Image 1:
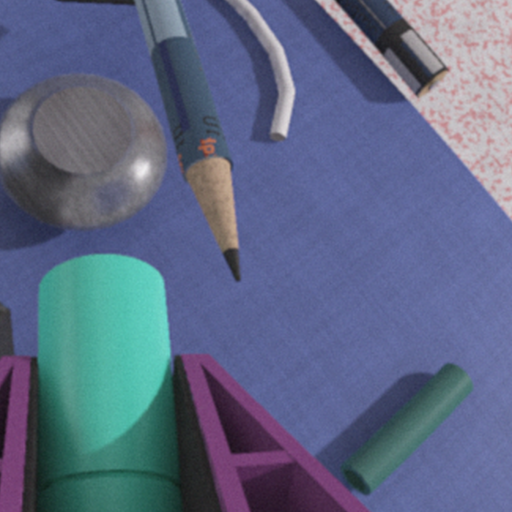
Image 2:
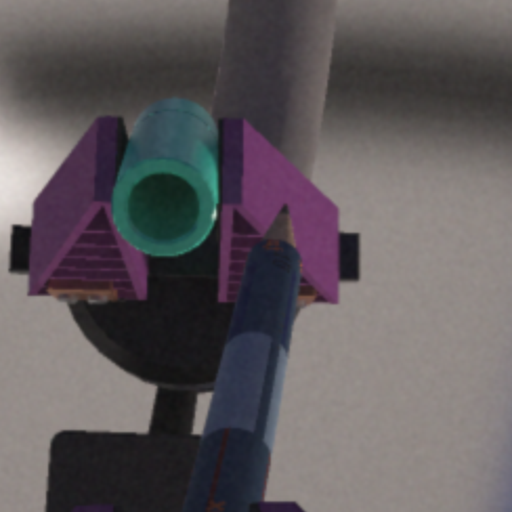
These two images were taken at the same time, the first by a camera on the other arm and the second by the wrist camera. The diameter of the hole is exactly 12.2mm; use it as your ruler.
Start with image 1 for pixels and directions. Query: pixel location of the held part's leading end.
(238, 280)

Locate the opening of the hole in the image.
(101, 287)

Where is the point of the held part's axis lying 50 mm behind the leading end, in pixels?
(167, 34)

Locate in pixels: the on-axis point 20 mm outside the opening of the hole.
(96, 180)

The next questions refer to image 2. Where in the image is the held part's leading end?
(285, 206)

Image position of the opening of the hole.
(163, 208)

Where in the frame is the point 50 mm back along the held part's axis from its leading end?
(250, 379)

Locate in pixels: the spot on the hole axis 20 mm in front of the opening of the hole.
(155, 253)

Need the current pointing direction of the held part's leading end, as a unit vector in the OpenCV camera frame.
[0.20, -0.39, 0.90]

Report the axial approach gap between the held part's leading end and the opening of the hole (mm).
1.5 mm

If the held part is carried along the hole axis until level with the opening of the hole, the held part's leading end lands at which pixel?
(285, 203)

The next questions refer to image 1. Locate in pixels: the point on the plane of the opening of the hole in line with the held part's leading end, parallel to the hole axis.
(239, 289)

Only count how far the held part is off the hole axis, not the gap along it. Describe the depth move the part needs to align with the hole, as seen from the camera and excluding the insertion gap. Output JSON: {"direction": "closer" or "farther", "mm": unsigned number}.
{"direction": "closer", "mm": 4.6}

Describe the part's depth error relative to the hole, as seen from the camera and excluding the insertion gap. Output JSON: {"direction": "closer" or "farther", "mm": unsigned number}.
{"direction": "farther", "mm": 4.6}

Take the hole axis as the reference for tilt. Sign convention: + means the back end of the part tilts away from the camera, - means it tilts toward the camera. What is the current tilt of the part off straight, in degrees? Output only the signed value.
-7

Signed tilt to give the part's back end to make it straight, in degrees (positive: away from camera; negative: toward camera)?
+7°

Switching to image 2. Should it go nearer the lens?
No

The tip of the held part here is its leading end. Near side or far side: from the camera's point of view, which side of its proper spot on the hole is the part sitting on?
Near side

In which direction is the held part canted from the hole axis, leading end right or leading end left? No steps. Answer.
right

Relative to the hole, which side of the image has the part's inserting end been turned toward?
Right
